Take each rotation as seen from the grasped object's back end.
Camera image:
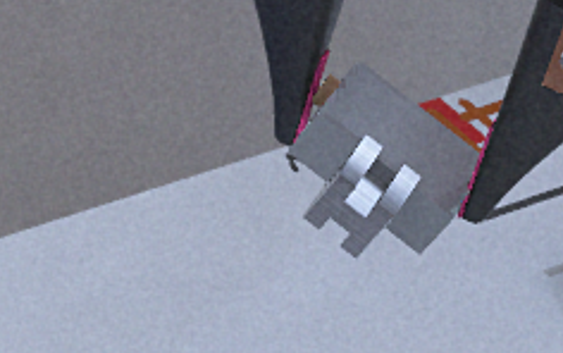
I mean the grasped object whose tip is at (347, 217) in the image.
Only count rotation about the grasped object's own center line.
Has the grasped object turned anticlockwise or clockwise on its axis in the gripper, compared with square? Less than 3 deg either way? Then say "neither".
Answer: anticlockwise
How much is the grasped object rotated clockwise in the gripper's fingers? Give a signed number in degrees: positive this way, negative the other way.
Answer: -19
